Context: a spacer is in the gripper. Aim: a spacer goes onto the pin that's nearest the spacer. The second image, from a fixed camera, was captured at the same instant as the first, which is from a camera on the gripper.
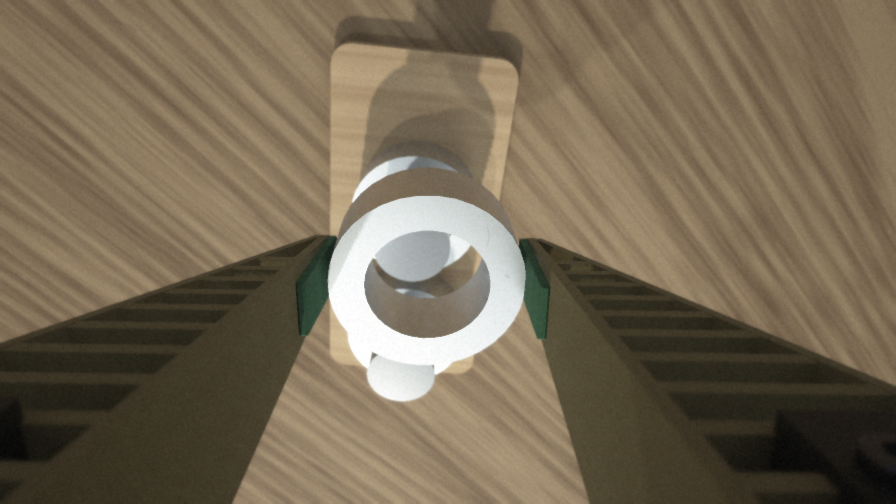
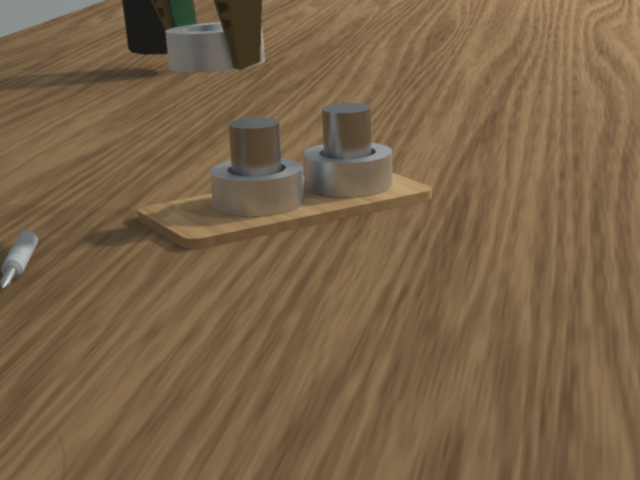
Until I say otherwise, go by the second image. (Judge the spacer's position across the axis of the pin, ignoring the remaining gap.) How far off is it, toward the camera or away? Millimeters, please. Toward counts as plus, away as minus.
+3.1 mm
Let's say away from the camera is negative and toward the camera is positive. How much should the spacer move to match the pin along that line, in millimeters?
-3.1 mm
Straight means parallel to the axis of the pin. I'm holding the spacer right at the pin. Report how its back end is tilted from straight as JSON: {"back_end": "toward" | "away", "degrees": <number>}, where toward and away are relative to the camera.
{"back_end": "away", "degrees": 2}
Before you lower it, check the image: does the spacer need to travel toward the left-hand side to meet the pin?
No
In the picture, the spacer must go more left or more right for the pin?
More right
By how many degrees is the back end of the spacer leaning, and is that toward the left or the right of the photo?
2°, toward the left.
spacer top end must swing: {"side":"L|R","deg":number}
{"side":"R","deg":2}
